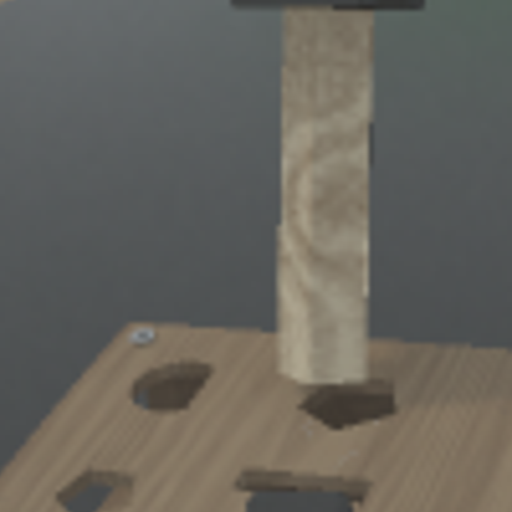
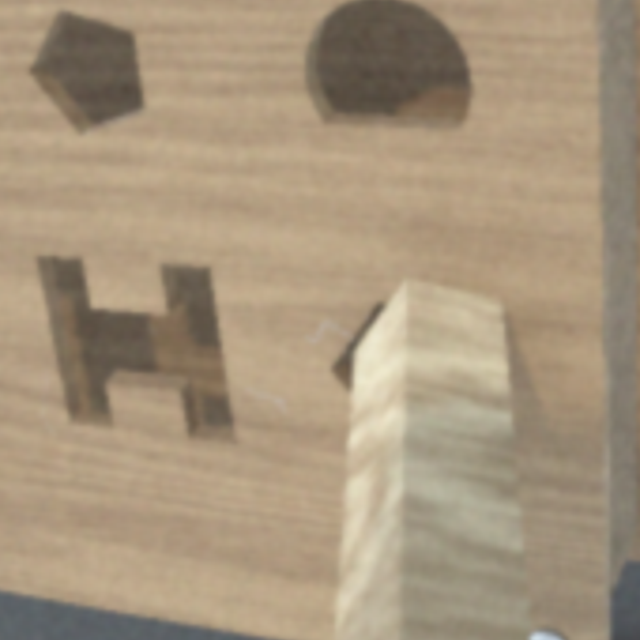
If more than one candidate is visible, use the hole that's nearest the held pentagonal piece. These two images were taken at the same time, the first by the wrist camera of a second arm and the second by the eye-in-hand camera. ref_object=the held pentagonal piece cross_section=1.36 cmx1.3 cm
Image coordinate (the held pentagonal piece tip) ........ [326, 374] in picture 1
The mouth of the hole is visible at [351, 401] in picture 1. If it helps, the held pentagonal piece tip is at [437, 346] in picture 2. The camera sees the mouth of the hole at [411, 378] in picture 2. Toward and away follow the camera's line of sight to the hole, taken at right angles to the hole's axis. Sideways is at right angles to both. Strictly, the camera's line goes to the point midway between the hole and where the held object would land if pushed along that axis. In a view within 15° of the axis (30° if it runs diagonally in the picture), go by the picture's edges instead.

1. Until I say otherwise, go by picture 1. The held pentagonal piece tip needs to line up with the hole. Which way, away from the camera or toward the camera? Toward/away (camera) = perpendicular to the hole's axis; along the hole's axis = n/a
Toward

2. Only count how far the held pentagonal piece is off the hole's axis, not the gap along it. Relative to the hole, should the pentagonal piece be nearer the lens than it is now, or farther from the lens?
Nearer

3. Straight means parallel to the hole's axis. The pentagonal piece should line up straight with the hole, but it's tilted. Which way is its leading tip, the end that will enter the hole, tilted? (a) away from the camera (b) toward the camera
b

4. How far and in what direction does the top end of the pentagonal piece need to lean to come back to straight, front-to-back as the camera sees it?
17° toward the camera

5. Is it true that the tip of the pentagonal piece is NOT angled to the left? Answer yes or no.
no

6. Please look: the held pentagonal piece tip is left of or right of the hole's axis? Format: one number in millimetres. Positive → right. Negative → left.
-3.1
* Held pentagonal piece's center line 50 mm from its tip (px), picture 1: [332, 38]
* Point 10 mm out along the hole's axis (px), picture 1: [344, 343]
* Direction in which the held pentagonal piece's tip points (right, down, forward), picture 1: [-0.03, 0.98, 0.22]
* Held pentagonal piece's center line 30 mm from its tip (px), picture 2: [440, 548]
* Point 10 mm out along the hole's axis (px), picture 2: [373, 434]
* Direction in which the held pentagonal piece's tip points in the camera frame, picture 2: [0.00, -0.58, 0.81]
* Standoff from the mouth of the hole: 2.2 mm
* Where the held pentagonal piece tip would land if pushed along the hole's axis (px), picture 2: [444, 335]
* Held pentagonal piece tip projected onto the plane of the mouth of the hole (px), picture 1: [328, 386]

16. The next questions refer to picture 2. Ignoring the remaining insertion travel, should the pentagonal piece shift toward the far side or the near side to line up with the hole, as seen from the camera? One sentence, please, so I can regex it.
It should shift toward the far side.

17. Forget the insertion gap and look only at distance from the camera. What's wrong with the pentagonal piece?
Too close to the camera.
